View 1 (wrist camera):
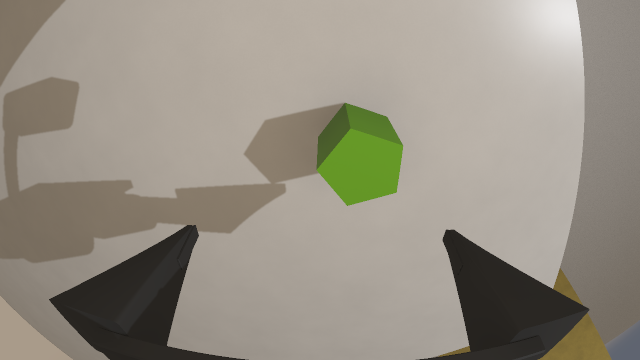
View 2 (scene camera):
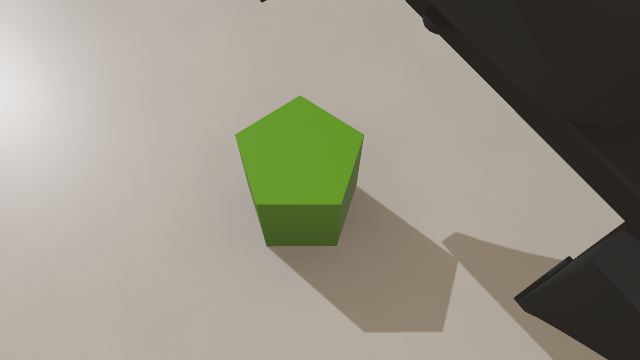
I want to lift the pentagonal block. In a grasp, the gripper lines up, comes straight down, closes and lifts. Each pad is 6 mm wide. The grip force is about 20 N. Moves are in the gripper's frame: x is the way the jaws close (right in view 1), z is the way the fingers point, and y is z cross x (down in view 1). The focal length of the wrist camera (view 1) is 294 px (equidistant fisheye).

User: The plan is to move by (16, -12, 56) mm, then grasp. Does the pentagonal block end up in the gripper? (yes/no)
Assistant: yes

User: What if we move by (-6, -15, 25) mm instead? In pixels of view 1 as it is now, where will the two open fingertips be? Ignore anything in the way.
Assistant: (197, 168) and (422, 171)
